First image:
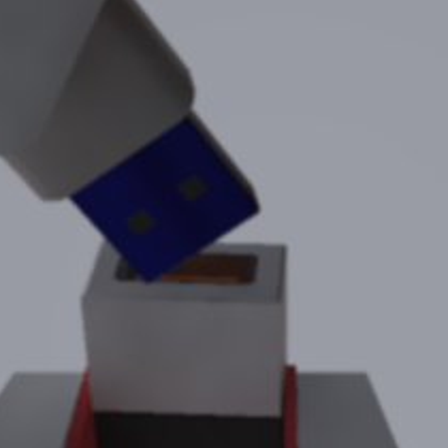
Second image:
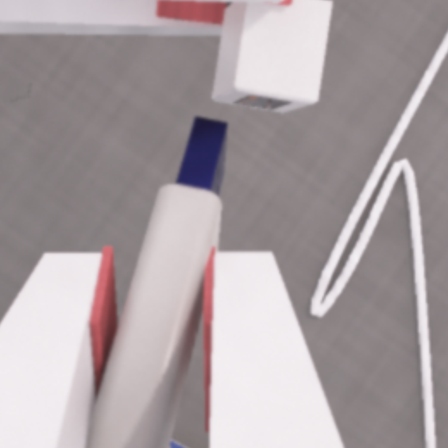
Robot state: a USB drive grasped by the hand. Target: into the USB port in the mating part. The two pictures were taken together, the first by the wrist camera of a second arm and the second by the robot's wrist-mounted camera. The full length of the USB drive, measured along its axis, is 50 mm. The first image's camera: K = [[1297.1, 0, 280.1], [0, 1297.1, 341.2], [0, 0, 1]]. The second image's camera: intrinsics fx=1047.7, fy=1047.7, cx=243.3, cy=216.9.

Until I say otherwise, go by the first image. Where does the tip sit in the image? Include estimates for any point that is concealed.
(201, 236)

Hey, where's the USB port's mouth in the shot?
(187, 267)

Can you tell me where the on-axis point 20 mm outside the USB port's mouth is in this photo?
(176, 64)

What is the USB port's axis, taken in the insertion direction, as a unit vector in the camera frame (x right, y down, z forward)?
[0.00, 0.83, 0.56]

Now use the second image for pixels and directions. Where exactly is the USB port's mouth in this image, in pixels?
(261, 102)

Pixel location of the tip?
(210, 144)

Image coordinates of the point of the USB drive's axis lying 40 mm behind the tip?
(135, 421)

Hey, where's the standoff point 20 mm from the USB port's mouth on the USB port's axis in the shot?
(239, 251)

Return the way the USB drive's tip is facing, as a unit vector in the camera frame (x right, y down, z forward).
[0.20, -0.82, 0.53]

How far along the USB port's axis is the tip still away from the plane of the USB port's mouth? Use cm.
0.7 cm

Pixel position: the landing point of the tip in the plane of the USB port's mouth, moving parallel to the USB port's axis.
(217, 96)

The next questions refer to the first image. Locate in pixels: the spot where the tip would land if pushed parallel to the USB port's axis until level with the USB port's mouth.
(204, 300)

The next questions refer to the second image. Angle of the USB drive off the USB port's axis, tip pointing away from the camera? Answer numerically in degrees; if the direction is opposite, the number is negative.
32.5

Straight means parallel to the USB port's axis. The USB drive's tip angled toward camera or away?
away

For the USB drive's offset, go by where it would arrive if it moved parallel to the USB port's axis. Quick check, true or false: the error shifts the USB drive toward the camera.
False

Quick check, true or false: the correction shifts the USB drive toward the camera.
True

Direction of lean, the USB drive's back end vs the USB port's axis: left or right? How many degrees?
Left, 4.9°

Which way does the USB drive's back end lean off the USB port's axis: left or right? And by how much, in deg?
Left, 4.9°

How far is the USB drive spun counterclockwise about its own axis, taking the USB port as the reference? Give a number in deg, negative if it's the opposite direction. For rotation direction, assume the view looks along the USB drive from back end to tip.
13.0

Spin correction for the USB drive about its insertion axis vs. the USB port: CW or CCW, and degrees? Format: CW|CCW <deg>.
CW 13.0

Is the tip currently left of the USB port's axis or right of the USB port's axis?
Left

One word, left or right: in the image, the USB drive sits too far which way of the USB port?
left

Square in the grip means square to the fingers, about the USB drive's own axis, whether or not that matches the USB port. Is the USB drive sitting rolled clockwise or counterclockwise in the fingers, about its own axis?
Clockwise

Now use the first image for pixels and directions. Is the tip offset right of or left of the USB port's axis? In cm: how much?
Right, 0.1 cm

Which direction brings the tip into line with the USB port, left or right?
Left
